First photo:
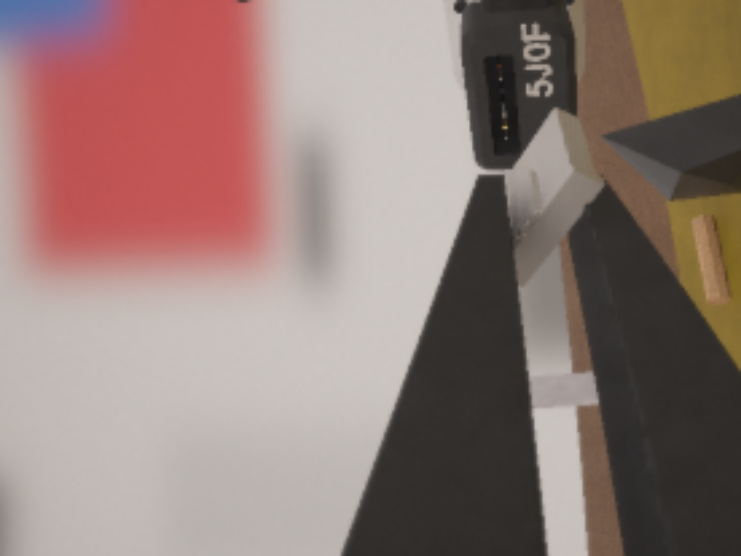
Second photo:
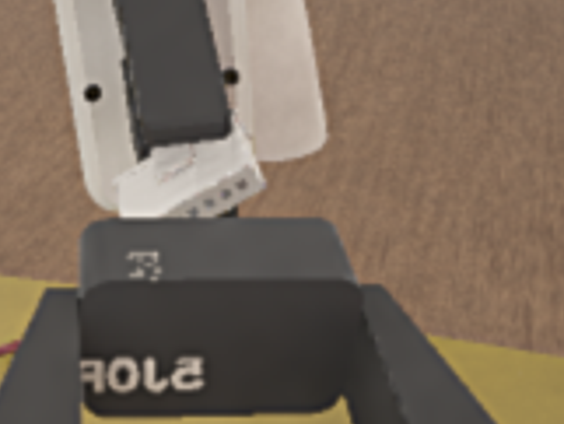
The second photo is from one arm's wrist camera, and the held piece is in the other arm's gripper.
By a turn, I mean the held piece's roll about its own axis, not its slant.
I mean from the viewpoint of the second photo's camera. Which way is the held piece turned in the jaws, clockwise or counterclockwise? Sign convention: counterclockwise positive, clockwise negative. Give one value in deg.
26
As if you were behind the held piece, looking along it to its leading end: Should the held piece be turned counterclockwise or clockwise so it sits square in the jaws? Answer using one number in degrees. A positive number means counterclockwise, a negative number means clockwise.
26
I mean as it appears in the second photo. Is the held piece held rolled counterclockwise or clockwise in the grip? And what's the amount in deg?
26 degrees counterclockwise
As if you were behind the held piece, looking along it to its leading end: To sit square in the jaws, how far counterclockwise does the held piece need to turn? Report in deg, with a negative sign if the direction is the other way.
26
